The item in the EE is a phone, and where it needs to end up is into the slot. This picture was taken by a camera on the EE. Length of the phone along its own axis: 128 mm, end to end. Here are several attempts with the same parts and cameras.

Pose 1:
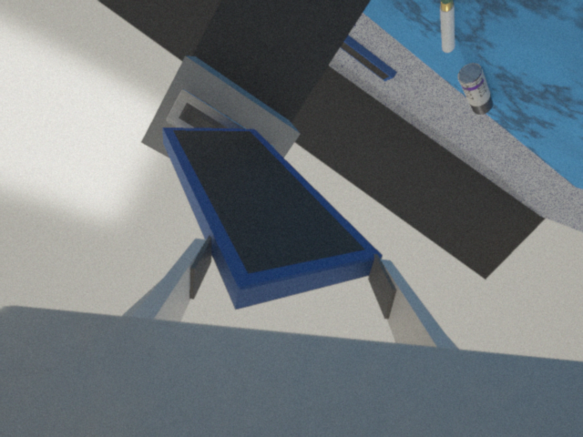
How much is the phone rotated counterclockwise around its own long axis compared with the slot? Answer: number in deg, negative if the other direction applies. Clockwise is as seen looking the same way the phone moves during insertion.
27
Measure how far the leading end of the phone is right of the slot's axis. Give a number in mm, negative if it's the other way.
-5.9
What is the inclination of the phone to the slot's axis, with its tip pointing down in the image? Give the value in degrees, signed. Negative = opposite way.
-11
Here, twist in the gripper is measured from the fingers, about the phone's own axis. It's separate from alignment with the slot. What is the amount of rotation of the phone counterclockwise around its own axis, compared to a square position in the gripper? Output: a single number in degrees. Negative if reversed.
-3
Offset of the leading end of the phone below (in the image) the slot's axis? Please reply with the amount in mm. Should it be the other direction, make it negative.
-3.9
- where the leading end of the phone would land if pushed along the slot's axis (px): [213, 129]

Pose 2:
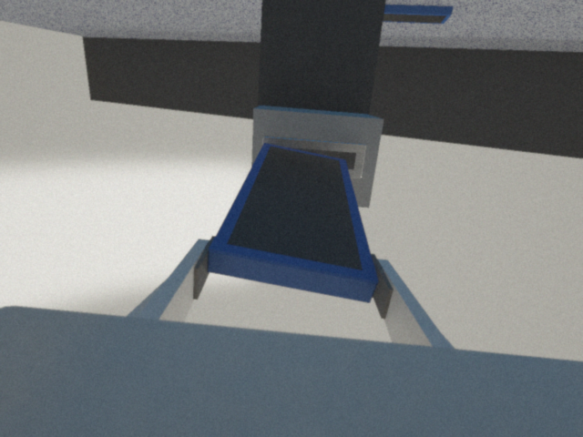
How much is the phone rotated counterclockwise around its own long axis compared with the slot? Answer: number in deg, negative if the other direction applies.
-7
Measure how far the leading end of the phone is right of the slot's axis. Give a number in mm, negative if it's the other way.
-6.6
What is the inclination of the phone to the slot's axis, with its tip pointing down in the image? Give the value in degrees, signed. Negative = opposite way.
-7
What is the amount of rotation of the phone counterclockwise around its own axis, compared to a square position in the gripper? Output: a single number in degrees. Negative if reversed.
-4
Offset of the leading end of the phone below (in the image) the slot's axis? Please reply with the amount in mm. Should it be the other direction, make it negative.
-0.8
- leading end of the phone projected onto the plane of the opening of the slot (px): [303, 157]

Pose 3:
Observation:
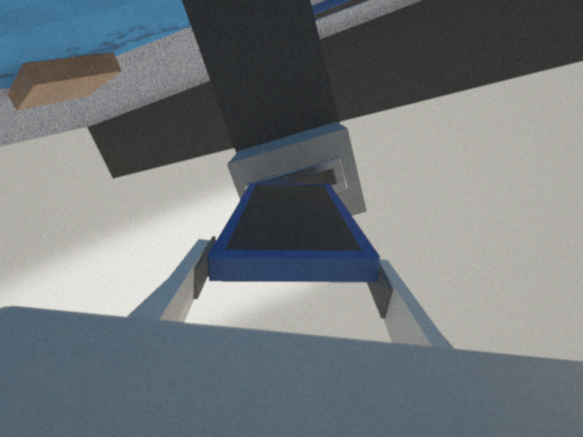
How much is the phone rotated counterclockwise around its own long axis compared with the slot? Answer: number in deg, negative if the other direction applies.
-17
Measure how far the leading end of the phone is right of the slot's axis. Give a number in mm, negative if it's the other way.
-4.1
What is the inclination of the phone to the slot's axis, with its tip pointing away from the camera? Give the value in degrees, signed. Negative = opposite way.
4
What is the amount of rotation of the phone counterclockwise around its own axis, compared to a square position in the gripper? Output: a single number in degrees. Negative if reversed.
6
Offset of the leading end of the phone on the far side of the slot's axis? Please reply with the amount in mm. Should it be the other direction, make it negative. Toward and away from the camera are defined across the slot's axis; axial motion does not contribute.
0.8
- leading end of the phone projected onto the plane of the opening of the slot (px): [290, 188]

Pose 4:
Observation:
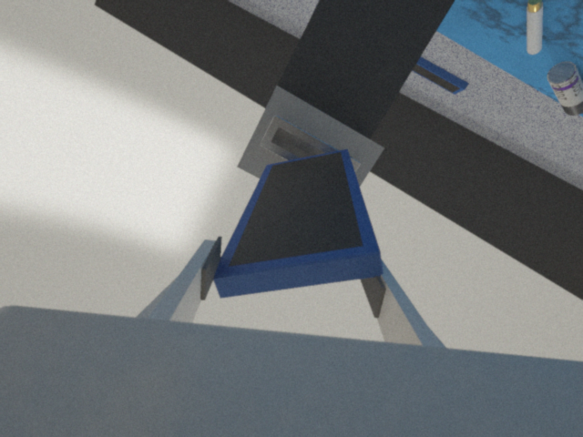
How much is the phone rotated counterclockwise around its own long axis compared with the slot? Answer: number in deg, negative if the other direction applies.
41
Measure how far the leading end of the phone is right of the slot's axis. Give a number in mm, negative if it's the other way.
-2.6
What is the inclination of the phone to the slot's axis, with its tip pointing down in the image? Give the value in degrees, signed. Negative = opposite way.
-5
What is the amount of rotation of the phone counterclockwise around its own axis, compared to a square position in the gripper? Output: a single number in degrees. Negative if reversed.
20
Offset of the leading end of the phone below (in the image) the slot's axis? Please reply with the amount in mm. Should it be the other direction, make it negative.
4.0
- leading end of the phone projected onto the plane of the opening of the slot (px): [307, 160]

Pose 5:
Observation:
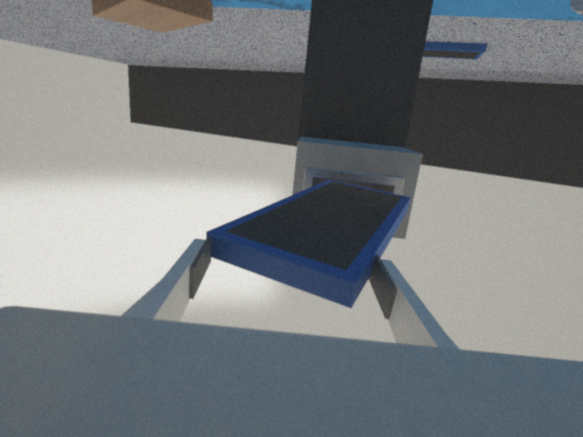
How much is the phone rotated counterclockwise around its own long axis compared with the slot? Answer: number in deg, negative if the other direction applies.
-2
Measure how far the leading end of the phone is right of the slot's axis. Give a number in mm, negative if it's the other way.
7.9
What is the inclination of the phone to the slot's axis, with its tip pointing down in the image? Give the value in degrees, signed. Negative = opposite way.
1
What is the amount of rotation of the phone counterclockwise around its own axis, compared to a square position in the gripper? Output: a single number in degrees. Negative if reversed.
0
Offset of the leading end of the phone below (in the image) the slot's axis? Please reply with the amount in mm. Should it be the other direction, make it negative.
0.6
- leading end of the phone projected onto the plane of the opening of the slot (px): [364, 190]

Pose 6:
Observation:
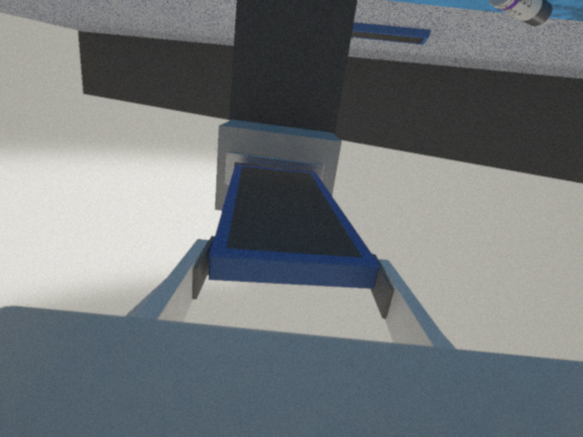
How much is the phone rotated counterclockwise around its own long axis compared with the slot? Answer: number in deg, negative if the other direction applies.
0
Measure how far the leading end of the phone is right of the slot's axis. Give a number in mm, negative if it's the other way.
1.6
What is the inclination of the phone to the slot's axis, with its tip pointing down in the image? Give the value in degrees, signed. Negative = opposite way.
-1
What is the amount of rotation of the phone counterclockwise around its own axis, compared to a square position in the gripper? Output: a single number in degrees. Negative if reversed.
0
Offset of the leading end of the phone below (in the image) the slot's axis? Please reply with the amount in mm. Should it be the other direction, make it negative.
-2.3
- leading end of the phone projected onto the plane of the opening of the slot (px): [276, 171]

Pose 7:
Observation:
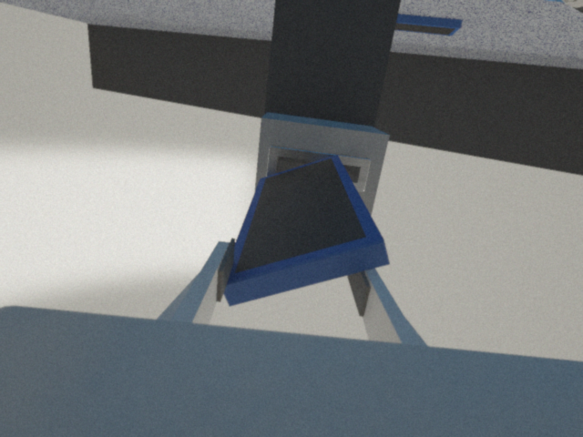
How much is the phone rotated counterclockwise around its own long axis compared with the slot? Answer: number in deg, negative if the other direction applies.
25
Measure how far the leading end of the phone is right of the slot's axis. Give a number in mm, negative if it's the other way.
-12.1
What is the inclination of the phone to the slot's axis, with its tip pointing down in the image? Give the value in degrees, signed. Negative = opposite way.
-1
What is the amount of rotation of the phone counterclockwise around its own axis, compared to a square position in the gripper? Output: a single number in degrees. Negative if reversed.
25
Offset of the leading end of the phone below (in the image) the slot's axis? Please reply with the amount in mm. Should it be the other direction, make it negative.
2.0
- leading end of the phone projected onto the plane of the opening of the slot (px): [300, 172]

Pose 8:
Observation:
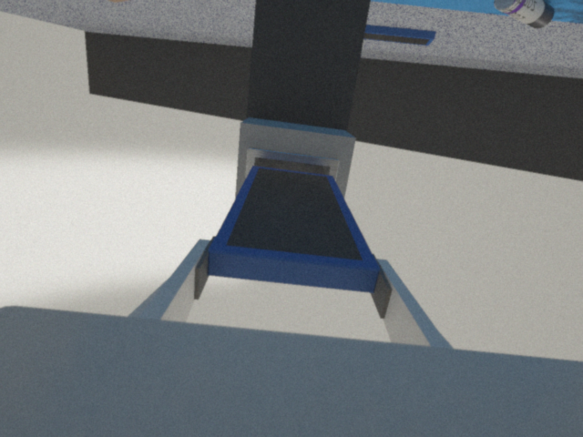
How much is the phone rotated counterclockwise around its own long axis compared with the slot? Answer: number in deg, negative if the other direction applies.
0
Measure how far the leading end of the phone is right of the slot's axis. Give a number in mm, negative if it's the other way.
0.0
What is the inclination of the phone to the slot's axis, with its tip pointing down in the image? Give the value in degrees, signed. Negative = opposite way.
0
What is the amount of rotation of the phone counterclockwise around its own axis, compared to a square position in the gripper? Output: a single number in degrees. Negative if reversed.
0
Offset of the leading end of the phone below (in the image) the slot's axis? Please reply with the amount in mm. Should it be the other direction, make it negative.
0.0
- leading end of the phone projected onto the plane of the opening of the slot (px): [291, 169]
